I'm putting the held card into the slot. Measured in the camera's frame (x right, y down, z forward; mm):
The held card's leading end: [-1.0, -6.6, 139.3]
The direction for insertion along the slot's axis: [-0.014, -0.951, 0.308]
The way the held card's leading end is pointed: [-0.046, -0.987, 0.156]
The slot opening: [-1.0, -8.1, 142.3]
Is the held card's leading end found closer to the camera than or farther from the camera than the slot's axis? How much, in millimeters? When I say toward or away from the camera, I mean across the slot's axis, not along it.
2 mm closer
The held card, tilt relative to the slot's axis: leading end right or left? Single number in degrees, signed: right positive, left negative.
-1.9
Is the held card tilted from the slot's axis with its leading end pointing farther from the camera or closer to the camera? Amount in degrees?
8.9 degrees closer
